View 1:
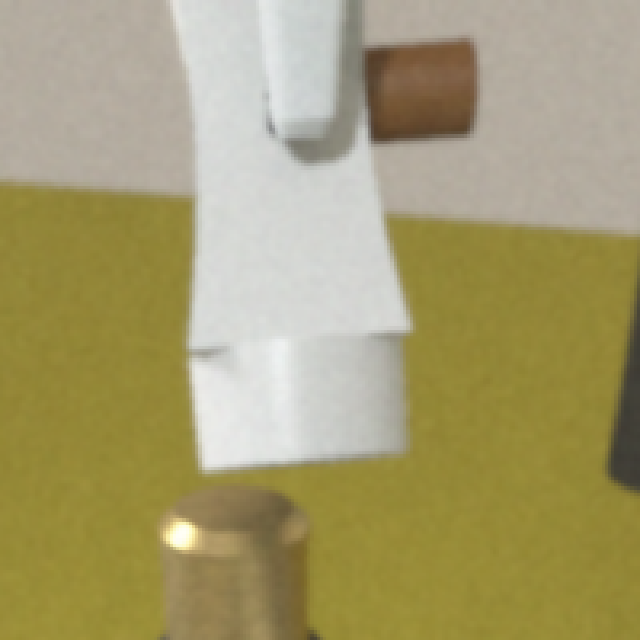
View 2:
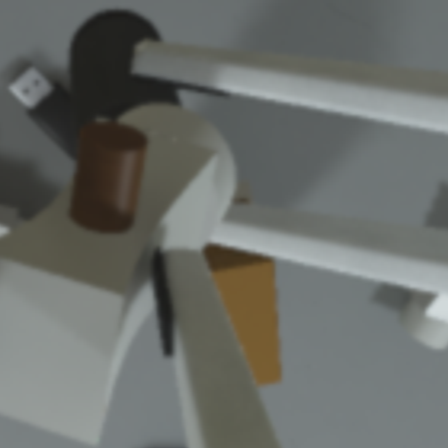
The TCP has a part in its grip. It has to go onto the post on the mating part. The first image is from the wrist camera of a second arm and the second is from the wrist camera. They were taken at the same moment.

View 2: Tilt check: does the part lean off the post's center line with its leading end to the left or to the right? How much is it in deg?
21° right
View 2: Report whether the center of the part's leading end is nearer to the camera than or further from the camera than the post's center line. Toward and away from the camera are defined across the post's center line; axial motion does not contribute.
nearer
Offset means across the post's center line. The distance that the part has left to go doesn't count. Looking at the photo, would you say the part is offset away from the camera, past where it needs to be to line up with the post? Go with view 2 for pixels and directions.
No
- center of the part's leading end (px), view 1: (305, 462)
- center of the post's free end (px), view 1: (233, 508)
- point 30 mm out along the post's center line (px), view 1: (223, 253)
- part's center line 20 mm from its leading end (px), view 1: (290, 288)
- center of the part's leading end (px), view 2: (166, 171)
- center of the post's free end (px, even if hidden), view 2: (142, 199)
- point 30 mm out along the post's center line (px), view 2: (156, 276)
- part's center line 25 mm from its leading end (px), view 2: (123, 231)
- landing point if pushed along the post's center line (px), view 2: (163, 157)
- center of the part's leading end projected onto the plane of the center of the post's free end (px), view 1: (304, 513)
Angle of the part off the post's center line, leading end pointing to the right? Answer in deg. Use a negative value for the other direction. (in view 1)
4
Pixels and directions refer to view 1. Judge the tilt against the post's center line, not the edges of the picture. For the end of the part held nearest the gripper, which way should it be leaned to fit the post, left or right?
right
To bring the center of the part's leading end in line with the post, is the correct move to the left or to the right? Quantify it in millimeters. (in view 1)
9 mm left
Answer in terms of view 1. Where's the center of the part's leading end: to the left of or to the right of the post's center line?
right
